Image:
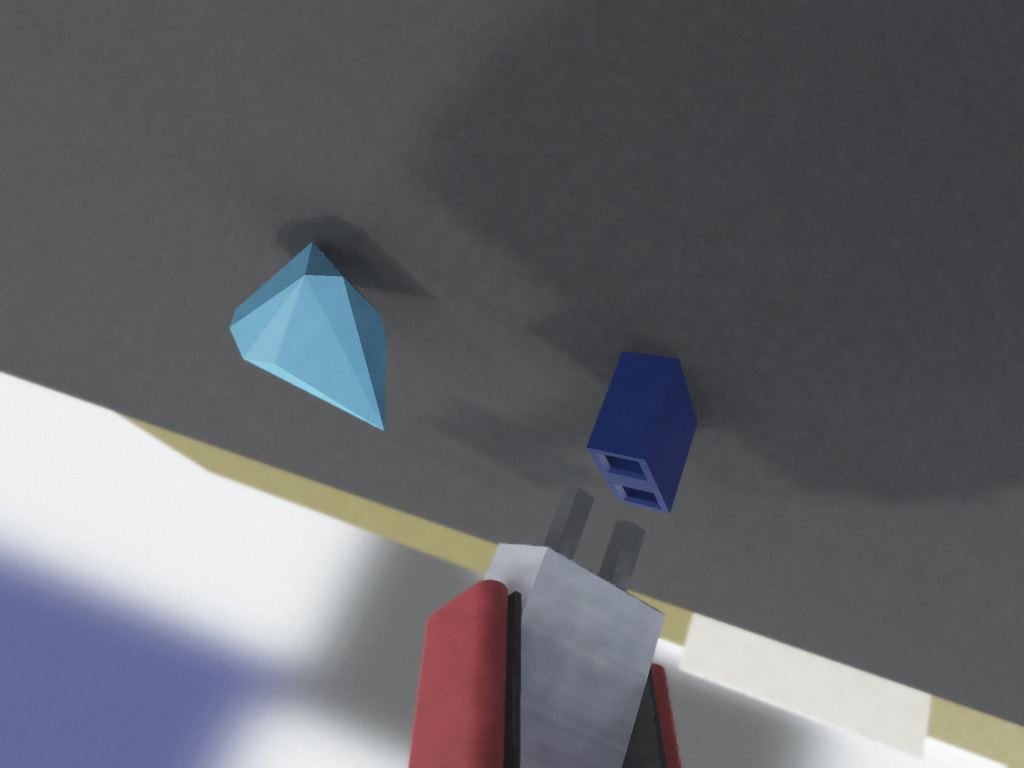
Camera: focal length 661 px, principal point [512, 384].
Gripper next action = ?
Turn the gripped part 32 degrees clockwise, as seen from its tail end. Shift the gripped part 2.3 mm to the right. Then push it straight in.
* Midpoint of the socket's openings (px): [630, 482]
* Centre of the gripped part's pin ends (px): [605, 509]
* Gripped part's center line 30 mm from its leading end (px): [540, 697]
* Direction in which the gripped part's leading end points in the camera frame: [0.37, -0.84, 0.40]
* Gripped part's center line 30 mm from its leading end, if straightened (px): [540, 697]
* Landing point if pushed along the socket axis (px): [617, 476]
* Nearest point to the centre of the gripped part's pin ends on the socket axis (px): [619, 515]
